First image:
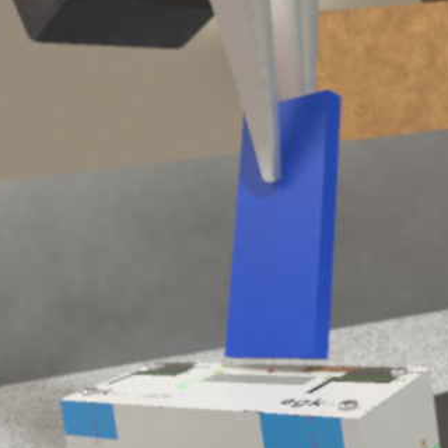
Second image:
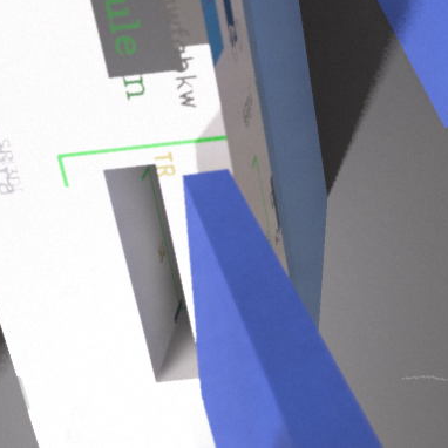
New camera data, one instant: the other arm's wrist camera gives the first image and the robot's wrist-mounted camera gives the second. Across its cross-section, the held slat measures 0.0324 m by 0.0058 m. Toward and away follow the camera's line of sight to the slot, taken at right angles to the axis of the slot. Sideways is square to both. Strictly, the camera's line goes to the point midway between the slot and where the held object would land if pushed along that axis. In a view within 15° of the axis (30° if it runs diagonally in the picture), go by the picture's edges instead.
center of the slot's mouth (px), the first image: (256, 379)
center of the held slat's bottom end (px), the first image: (274, 358)
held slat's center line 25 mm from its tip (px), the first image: (280, 266)
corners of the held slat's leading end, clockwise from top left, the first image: (224, 357), (313, 358), (328, 359), (239, 358)
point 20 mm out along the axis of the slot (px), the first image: (245, 303)
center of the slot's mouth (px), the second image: (155, 279)
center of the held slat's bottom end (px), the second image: (213, 285)
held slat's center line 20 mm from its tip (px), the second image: (245, 369)
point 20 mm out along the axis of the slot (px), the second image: (118, 371)
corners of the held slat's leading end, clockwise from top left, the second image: (181, 174), (227, 168), (241, 384), (199, 393)
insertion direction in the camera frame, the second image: [-0.02, -0.36, 0.93]
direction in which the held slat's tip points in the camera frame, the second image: [-0.35, -0.31, 0.89]
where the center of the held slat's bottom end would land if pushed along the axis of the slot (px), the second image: (216, 273)
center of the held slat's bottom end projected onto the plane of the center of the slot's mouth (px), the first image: (275, 369)
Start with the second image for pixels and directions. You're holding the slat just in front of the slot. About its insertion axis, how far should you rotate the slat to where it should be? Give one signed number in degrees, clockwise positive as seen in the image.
-7°
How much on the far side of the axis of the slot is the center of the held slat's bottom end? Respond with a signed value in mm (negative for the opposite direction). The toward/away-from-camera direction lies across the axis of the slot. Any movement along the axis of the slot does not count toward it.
-3.7
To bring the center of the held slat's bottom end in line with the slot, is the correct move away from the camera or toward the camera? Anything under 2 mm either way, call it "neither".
away
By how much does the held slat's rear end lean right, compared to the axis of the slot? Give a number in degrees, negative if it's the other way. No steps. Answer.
+17
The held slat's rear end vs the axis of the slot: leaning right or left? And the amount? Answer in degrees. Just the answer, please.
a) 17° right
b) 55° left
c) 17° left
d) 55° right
a
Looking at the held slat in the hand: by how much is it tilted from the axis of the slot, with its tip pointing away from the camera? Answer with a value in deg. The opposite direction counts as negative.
+9
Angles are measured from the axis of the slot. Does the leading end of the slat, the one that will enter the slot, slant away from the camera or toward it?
away
